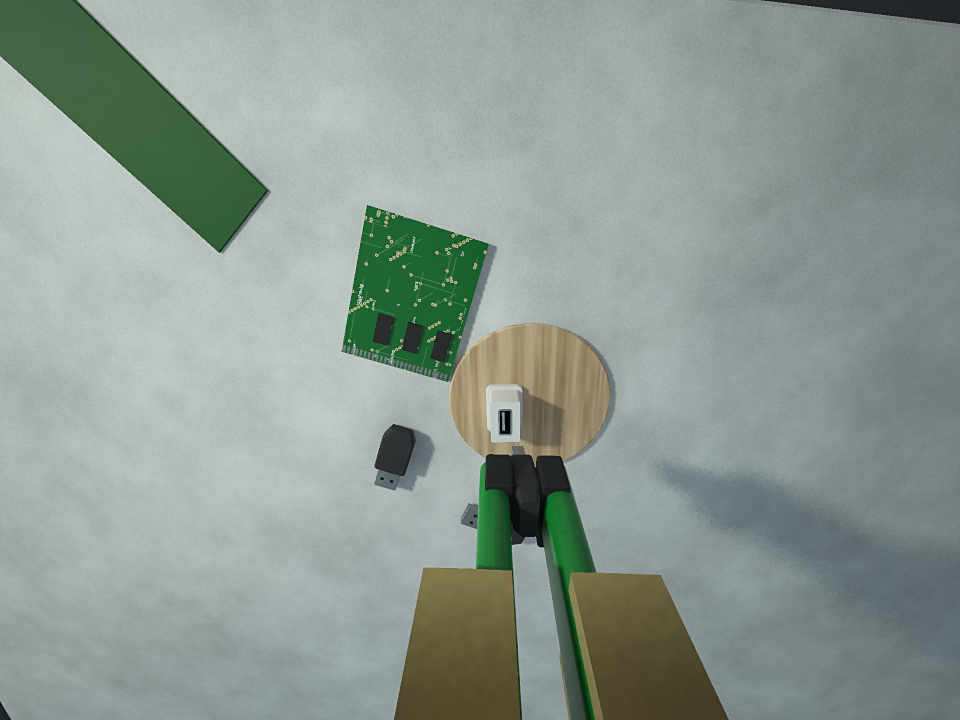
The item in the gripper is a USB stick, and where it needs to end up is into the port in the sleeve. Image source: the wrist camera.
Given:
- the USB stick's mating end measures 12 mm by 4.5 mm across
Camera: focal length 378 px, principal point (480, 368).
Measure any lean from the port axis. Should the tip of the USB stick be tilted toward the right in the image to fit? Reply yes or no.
yes
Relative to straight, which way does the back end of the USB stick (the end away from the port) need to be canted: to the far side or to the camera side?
Far side
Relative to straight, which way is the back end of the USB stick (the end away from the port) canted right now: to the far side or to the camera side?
Camera side
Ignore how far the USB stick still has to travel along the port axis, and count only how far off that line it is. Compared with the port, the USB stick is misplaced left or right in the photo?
Right
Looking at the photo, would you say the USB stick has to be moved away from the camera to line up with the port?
Yes
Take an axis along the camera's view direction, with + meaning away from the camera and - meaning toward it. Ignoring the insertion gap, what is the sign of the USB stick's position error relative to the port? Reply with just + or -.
-
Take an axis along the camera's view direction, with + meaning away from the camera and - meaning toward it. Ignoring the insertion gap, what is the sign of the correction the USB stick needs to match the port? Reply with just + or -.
+
